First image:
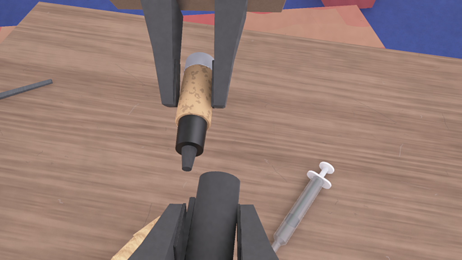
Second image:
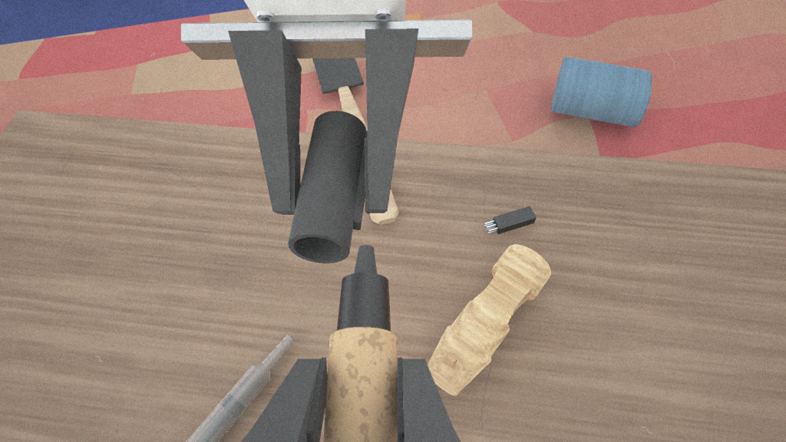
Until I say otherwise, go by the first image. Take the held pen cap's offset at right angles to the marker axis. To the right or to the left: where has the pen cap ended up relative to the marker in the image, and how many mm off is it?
To the right, 14.8 mm

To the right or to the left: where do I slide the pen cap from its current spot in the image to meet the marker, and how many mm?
To the left, 14.8 mm

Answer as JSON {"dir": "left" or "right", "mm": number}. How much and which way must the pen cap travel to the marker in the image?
{"dir": "left", "mm": 14.8}

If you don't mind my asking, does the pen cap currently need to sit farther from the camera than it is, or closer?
closer

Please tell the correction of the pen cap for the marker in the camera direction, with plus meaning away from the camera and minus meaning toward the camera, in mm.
-3.7 mm

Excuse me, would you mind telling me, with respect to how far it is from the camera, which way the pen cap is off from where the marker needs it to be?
Too far from the camera

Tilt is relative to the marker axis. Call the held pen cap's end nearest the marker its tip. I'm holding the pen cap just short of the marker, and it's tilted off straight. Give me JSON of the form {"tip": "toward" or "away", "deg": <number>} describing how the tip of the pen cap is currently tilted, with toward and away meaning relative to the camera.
{"tip": "toward", "deg": 4.2}

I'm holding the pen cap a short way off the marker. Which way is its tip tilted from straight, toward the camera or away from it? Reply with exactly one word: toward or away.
toward

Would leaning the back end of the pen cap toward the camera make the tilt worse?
No

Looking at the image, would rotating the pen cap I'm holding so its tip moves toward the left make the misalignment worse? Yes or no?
No

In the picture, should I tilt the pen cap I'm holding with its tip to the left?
Yes

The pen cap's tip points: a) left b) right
b
